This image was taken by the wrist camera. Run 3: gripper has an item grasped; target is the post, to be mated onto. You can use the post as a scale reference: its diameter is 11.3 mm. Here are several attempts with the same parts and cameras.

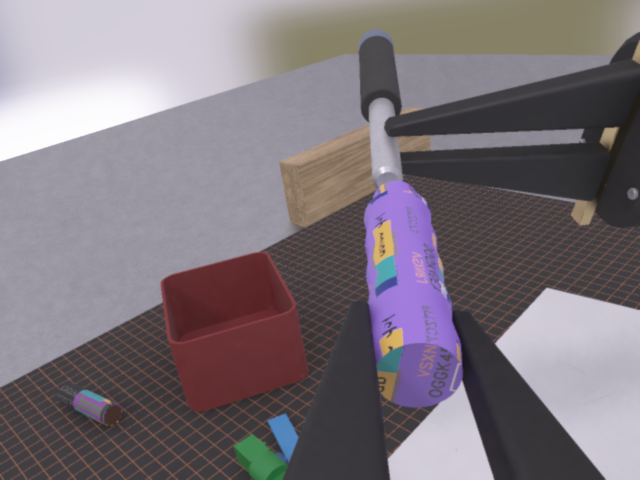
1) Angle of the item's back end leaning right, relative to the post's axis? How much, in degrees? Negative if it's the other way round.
0.7
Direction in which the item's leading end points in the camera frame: [0.04, -0.53, 0.85]

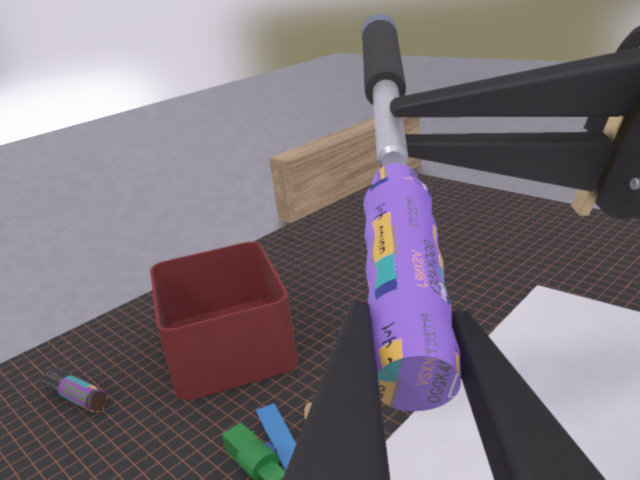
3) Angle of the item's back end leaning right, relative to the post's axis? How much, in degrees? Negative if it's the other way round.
0.0
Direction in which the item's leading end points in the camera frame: [0.04, -0.62, 0.78]
